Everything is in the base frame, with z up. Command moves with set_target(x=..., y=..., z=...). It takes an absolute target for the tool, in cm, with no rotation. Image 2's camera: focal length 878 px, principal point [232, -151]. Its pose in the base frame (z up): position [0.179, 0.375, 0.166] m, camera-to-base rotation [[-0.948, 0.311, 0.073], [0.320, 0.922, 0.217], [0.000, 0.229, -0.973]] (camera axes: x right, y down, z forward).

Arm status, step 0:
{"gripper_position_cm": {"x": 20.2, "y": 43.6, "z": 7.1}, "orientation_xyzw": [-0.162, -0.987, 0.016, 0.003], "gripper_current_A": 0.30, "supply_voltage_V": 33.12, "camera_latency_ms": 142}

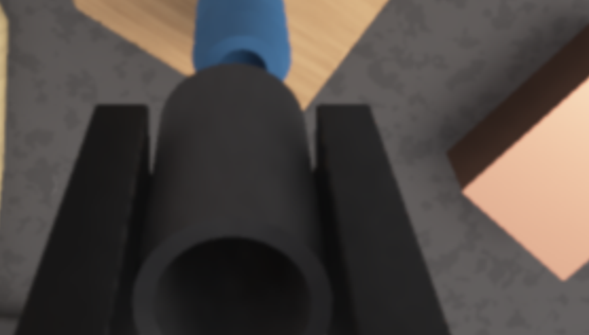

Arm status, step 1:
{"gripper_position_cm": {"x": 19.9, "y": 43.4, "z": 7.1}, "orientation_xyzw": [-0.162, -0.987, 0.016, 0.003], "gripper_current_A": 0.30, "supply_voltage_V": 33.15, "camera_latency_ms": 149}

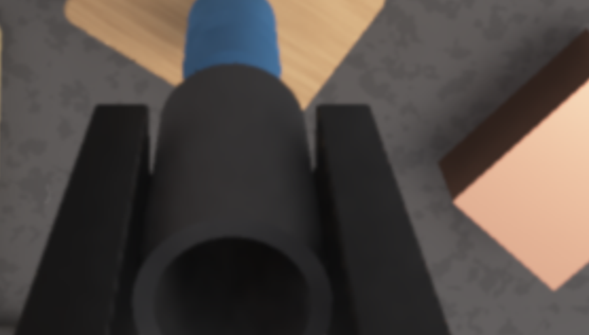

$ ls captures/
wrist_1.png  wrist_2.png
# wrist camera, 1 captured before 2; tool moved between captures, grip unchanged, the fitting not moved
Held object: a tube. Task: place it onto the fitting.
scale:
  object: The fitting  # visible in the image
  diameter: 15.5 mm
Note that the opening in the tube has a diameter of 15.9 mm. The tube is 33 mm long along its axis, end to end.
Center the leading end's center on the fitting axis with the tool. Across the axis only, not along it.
set_target(x=19.9, y=43.4, z=7.1)
